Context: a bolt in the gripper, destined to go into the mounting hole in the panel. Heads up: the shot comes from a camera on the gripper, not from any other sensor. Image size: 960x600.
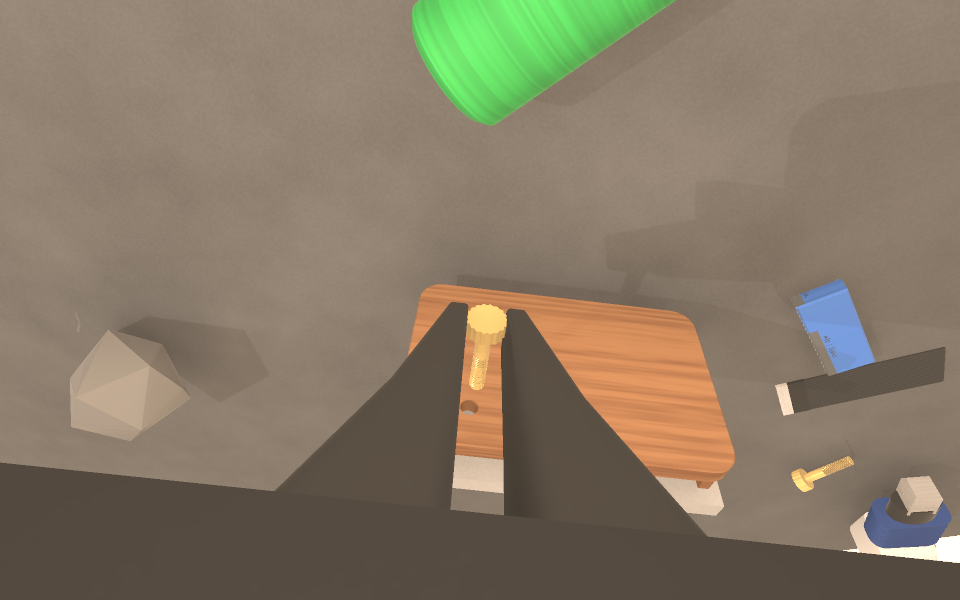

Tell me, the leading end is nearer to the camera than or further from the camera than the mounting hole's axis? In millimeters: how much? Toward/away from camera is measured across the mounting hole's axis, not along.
5.0 mm further

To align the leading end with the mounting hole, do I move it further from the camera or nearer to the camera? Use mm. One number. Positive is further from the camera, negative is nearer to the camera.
-5.0

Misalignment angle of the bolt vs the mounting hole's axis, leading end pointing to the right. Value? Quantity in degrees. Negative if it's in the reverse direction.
0

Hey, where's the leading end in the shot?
(476, 384)

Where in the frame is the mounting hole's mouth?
(469, 407)

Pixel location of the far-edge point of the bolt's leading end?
(477, 378)

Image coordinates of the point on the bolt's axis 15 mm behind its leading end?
(482, 346)

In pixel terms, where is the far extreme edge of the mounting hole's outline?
(470, 399)

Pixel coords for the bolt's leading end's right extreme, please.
(484, 385)

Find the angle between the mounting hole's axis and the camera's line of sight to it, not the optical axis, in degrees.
35

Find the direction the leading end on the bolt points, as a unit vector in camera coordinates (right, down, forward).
[-0.10, 0.72, 0.69]

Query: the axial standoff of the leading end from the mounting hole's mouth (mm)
3.5

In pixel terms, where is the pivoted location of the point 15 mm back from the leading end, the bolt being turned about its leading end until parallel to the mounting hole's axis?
(482, 346)

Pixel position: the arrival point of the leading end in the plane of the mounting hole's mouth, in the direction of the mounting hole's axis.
(475, 392)
